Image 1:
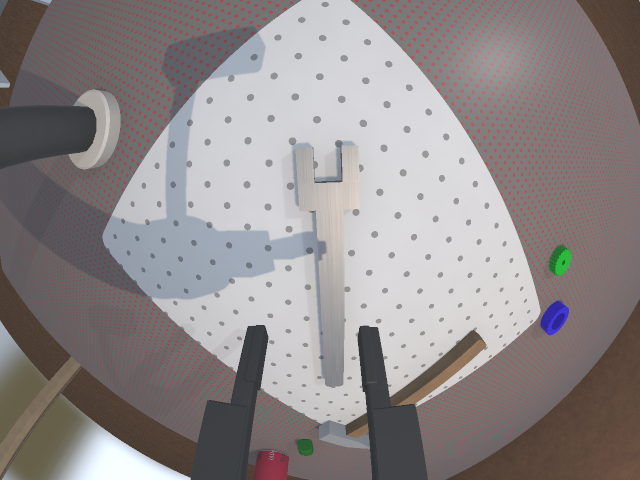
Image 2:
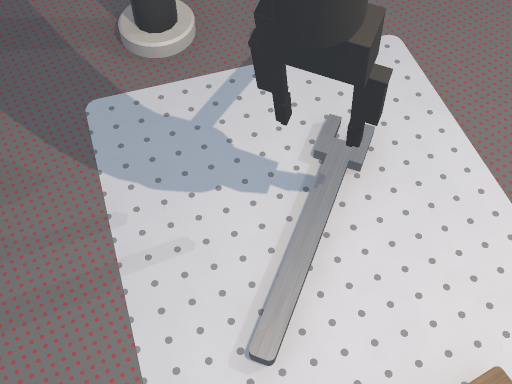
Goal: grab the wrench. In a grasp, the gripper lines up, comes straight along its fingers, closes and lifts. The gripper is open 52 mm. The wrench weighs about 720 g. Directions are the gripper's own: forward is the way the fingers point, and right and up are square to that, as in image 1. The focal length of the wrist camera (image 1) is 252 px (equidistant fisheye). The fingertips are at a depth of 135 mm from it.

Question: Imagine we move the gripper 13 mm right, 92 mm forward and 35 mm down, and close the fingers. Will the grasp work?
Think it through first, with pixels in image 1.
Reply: Open fingertips: [302, 271] and [358, 271]
Their height above the table: 6 mm
Way in: clear.
The fingers overlap it by 9 mm from their tips.
Width at the pads: 22 mm
Once gripped, the pads press on it head-on.
Weight: about 720 g
Center of mass: [331, 282]
The pads can hold that.
Answer: Yes.

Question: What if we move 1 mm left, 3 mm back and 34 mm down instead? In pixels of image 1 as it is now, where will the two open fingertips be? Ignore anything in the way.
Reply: [273, 363] and [352, 364]

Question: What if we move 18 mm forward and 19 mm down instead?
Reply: [275, 326] and [352, 326]
